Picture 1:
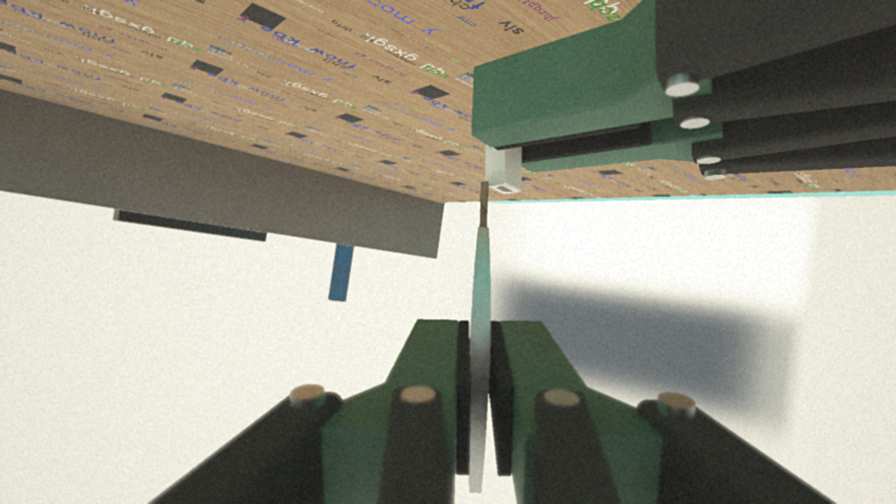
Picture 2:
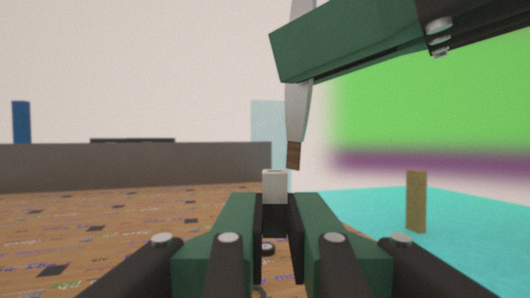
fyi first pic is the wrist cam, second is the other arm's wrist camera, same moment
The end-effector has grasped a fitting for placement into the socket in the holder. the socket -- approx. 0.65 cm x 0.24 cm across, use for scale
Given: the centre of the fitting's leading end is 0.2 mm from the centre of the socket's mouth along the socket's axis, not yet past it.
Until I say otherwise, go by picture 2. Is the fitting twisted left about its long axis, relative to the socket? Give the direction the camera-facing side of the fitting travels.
yes

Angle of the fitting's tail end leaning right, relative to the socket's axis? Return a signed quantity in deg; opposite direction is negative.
2

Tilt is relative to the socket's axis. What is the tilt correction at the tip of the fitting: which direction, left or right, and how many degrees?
Right, 2°
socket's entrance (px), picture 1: [503, 189]
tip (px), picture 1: [484, 184]
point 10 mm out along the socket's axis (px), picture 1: [503, 229]
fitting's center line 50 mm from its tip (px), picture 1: [477, 405]
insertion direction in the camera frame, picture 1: [0.02, -0.99, 0.12]
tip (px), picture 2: [293, 169]
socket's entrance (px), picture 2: [274, 171]
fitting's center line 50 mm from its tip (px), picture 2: [302, 29]
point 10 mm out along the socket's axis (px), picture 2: [275, 144]
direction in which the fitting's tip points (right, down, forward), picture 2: [-0.04, 0.98, 0.19]
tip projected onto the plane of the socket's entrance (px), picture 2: [293, 169]
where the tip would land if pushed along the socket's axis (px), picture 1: [484, 183]

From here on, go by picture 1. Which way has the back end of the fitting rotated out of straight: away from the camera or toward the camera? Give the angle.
Toward the camera, 2°

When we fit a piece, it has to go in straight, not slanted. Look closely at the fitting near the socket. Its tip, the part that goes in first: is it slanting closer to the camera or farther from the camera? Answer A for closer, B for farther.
B
